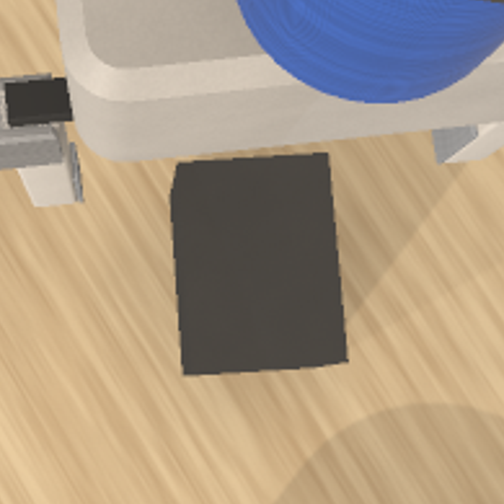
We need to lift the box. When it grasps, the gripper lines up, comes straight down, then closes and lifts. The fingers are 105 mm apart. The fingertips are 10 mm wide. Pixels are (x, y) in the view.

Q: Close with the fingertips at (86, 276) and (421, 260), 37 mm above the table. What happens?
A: It's held firmly, and lifts cleanly.
